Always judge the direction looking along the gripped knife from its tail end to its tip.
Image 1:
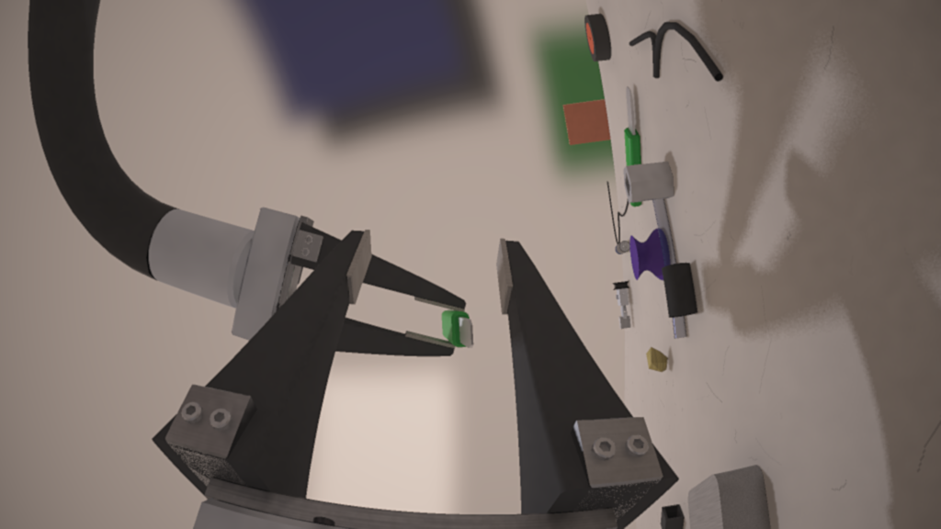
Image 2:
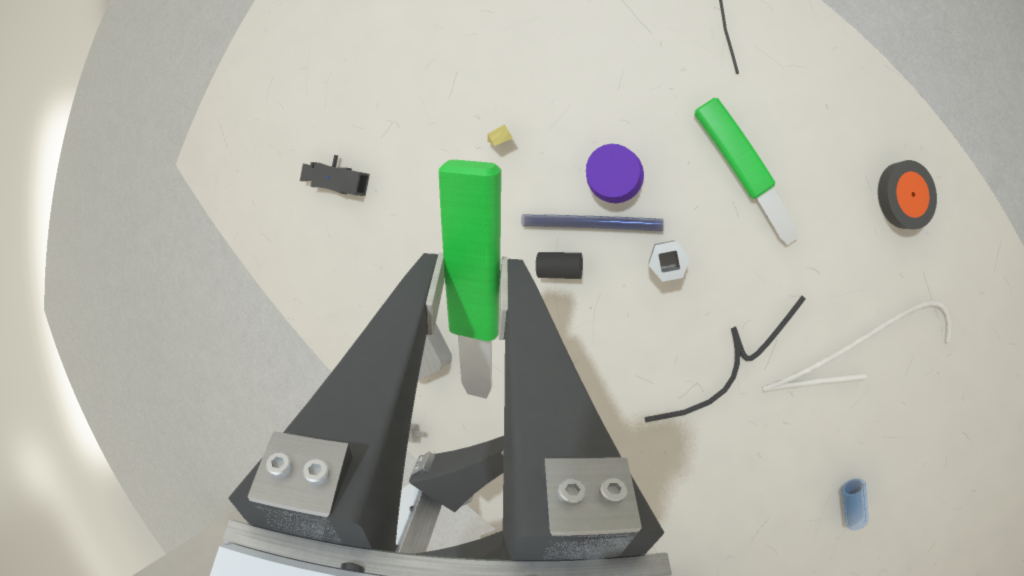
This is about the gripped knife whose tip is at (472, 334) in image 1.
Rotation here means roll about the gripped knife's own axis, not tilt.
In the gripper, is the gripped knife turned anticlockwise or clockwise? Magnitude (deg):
clockwise, 17.0°
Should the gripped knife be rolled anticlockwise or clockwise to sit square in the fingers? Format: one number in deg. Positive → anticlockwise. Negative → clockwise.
17.0
